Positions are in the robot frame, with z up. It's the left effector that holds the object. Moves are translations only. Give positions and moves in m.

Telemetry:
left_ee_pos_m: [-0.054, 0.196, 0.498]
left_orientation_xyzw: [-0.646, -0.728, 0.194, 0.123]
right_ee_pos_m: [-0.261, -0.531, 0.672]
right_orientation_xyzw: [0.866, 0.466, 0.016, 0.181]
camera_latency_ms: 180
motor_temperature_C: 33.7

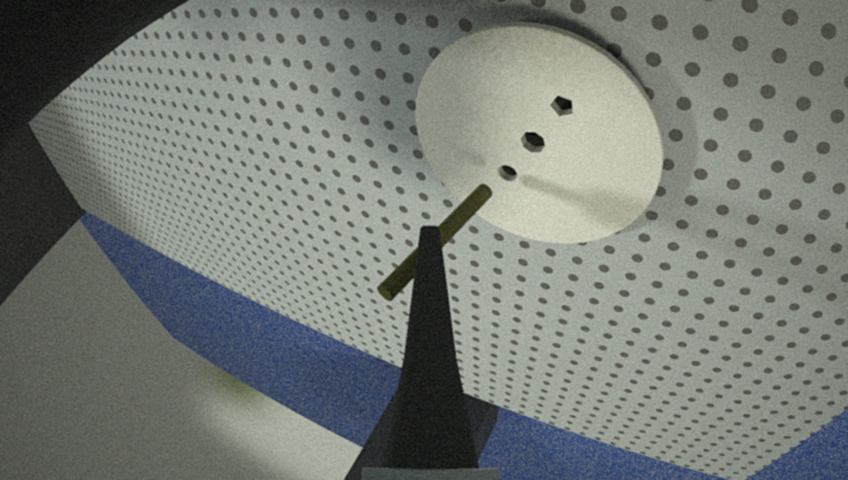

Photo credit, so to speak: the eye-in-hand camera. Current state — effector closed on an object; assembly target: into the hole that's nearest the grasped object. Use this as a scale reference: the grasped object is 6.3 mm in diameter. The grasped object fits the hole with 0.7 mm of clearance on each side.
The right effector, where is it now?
[-0.261, -0.531, 0.672]

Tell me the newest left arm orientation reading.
[-0.646, -0.728, 0.194, 0.123]

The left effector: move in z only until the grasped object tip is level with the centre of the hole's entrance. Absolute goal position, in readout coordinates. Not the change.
[-0.054, 0.196, 0.485]
